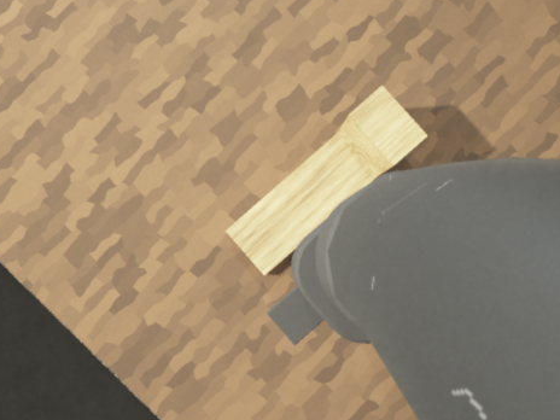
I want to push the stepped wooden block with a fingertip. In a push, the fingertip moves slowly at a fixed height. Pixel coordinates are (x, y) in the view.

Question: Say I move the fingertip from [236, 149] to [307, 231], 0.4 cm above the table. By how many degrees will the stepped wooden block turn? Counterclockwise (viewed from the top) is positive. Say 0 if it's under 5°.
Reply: 36
